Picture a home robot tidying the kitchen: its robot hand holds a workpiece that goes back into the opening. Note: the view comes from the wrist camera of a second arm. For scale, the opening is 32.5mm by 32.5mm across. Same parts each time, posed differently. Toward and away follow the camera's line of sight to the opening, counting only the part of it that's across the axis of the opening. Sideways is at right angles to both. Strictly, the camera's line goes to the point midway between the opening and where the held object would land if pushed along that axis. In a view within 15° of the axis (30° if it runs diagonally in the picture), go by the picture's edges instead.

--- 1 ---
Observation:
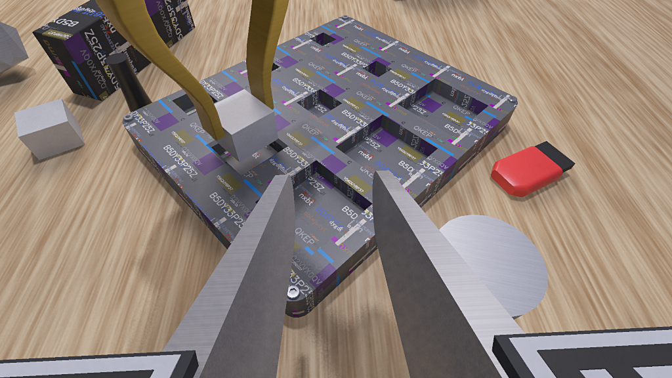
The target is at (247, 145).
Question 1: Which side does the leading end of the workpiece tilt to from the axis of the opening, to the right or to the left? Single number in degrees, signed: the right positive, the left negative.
0

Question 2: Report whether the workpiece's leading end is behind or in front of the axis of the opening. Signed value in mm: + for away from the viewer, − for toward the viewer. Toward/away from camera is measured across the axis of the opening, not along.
0

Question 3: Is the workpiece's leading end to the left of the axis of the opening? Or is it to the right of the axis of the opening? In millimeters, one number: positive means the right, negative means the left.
0

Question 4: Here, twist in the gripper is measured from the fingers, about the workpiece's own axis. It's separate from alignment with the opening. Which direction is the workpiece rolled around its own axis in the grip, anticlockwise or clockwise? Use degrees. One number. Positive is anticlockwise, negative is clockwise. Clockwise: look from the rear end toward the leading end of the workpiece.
0

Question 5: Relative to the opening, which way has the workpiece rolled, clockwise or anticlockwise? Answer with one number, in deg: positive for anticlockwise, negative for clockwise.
0
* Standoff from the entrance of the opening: 6 mm

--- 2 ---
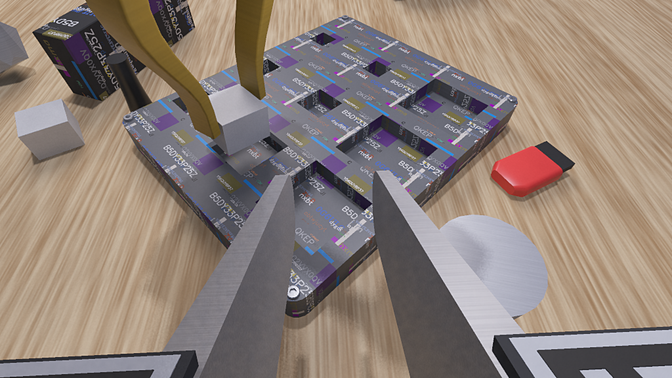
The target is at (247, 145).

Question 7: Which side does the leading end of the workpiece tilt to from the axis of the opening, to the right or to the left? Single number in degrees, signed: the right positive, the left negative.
-4

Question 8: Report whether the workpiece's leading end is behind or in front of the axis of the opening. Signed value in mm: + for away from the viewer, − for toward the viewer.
2

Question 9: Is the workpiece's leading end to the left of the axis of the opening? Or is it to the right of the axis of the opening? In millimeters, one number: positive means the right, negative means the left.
-4

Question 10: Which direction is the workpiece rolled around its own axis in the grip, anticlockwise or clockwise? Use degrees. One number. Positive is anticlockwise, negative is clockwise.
-16

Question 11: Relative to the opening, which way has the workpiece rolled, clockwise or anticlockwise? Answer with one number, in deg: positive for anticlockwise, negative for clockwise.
-2
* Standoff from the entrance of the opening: 10 mm

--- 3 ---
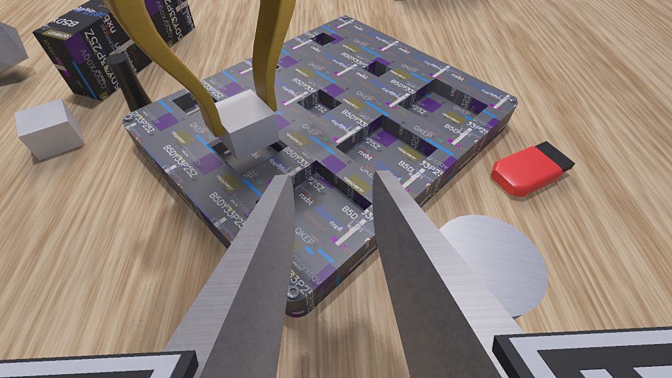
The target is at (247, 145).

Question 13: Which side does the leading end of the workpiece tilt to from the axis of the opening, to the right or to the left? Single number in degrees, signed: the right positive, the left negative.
0

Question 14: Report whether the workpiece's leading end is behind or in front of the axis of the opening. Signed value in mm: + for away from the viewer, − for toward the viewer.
2

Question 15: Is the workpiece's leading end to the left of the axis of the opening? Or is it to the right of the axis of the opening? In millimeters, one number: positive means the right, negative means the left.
1

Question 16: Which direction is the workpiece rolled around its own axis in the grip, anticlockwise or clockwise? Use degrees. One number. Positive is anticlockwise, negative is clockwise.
0

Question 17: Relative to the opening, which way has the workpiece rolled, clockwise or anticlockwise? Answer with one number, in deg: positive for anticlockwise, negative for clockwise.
-7
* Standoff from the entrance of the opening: 4 mm

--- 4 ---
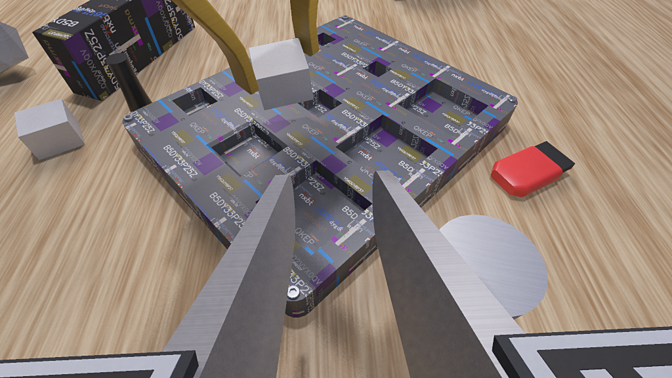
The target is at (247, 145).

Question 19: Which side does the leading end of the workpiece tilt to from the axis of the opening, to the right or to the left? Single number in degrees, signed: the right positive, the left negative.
5

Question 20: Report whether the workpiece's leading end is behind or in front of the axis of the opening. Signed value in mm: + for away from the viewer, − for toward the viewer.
11

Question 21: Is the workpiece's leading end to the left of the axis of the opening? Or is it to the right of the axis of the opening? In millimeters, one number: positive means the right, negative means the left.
28

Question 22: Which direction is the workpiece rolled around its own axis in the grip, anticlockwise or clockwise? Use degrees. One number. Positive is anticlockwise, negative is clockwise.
-30

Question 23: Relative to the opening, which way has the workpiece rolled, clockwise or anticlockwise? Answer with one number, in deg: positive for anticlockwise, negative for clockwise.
-30
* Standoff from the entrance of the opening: 30 mm

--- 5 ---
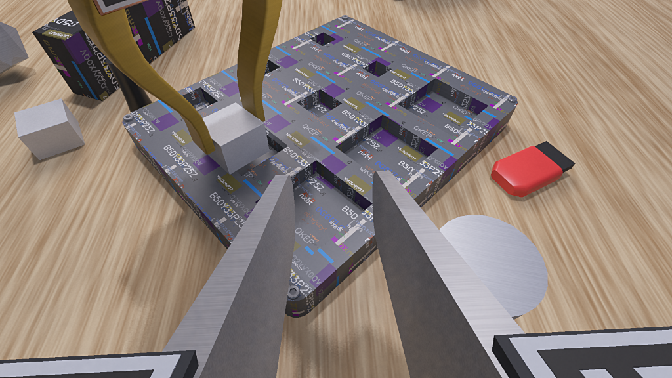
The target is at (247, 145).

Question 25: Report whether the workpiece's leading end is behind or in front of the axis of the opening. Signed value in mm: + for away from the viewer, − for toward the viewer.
-4

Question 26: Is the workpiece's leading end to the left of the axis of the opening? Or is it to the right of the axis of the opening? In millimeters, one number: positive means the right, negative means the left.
-7

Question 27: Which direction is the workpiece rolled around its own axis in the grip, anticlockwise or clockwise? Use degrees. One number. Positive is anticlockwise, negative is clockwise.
0

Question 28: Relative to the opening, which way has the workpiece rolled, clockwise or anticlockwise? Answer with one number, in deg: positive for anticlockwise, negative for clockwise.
0
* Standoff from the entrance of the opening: 1 mm

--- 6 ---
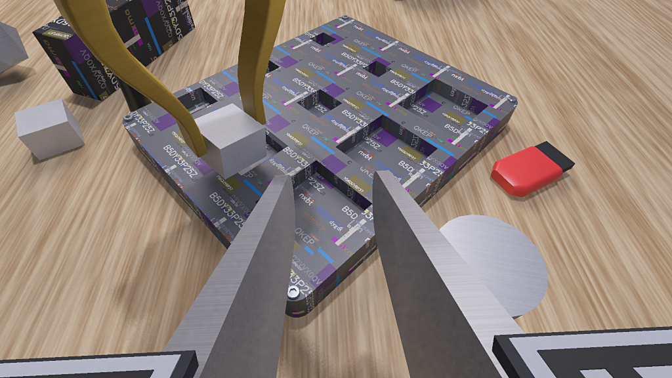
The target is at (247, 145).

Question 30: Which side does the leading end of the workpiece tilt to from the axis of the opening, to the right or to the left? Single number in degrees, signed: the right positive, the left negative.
-7

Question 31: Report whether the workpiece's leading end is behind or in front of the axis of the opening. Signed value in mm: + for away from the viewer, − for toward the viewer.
-14

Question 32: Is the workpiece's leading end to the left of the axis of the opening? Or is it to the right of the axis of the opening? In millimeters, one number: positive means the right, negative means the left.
-10

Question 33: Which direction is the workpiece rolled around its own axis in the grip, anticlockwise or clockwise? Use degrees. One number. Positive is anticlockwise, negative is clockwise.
6

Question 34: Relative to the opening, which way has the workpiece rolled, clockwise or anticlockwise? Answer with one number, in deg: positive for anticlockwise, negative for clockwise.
3
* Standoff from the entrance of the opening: 9 mm

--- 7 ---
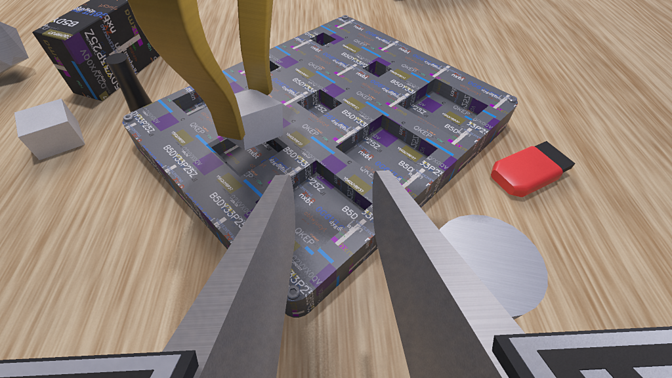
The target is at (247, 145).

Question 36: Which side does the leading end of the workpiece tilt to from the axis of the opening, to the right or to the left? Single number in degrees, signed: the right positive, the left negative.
-7

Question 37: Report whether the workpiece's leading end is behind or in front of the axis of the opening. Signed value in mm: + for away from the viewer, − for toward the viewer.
4

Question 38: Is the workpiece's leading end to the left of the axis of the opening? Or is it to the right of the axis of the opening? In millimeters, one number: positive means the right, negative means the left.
4

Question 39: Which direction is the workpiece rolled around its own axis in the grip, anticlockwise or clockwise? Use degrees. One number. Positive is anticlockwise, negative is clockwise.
-29

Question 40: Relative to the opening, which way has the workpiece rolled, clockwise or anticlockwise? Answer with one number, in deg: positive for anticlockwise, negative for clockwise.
1
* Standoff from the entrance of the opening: 5 mm

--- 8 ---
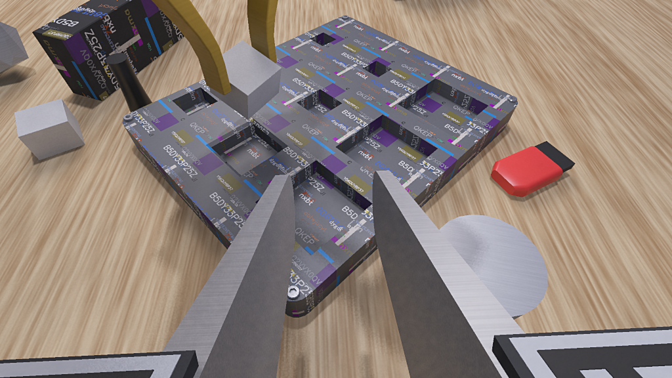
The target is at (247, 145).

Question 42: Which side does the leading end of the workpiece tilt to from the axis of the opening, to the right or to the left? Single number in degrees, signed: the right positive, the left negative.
-7

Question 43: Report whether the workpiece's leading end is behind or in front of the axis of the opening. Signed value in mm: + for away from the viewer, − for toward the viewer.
19

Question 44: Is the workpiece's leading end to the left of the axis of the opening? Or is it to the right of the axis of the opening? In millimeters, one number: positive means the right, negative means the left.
6

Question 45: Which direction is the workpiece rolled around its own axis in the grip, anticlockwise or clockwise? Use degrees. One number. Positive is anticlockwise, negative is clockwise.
5

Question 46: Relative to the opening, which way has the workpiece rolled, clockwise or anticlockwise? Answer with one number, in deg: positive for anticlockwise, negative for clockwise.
12
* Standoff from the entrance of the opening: 25 mm
